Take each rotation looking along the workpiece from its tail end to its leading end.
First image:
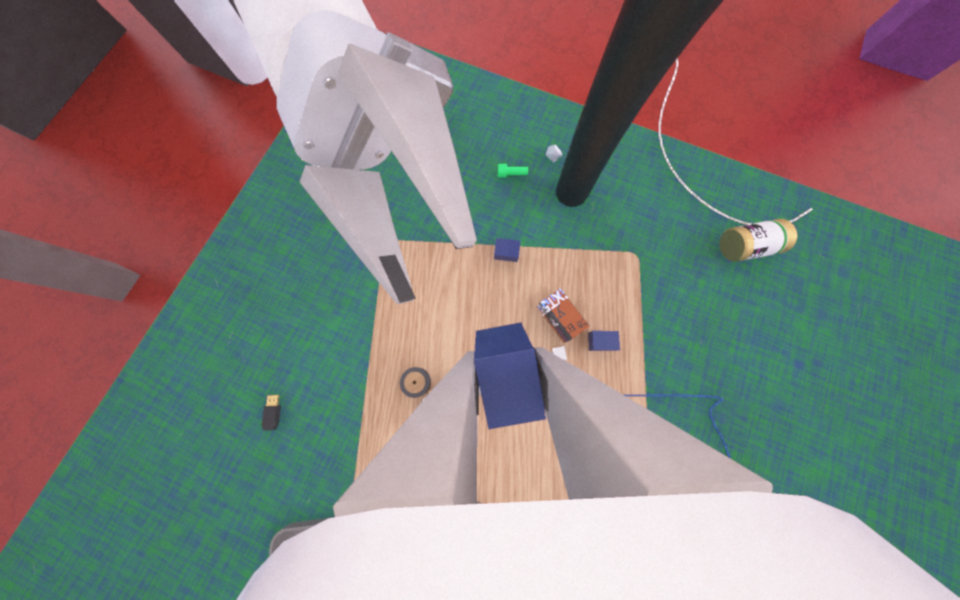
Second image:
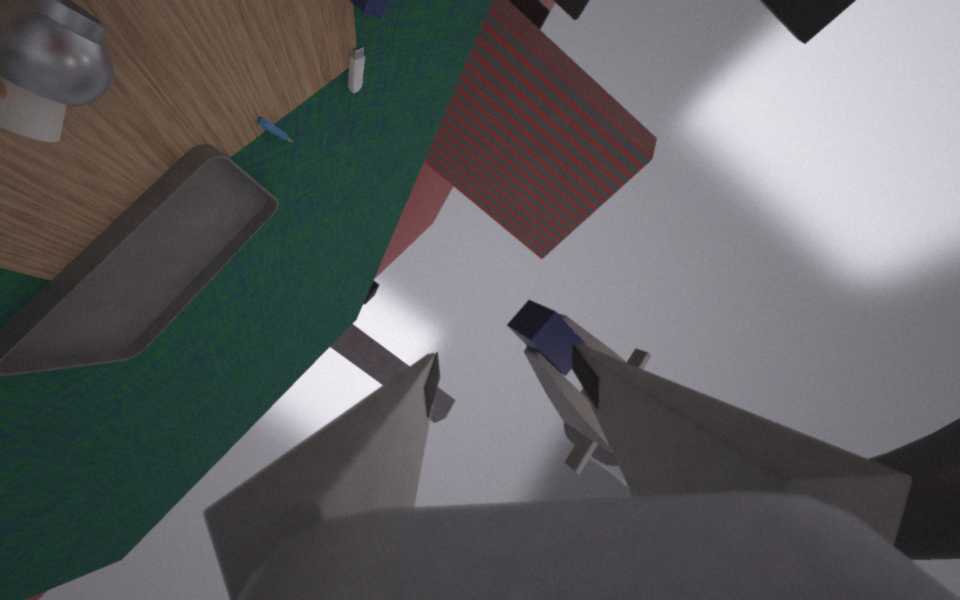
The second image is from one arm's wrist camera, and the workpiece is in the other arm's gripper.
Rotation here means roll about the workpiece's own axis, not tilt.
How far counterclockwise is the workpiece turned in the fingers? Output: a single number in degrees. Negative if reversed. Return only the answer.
8
